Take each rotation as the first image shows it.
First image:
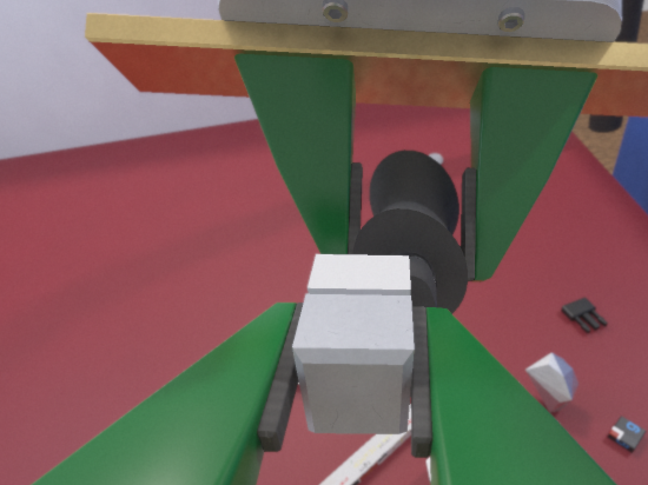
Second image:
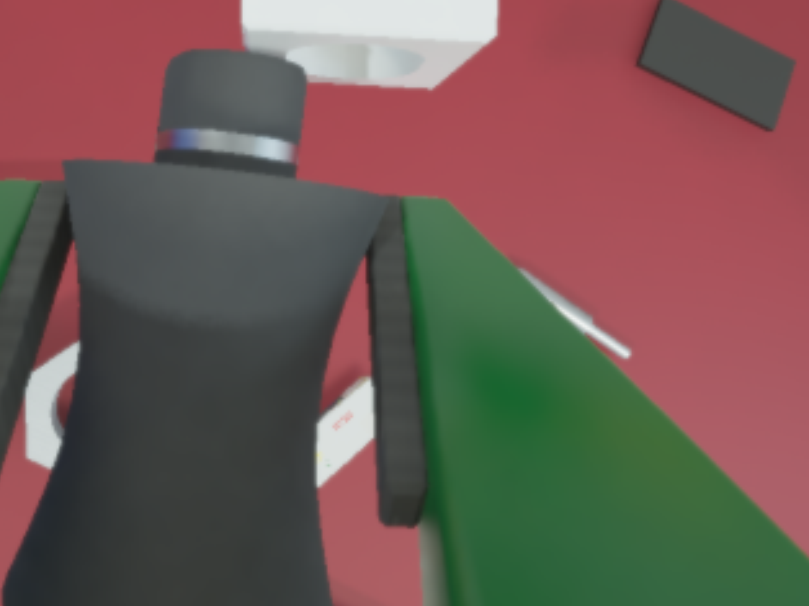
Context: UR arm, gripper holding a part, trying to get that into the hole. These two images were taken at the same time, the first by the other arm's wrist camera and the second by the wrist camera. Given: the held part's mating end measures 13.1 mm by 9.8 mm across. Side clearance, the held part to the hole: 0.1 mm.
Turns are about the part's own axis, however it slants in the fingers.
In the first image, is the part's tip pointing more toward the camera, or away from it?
Toward
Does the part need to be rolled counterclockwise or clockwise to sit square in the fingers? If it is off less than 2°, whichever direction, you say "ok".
Clockwise
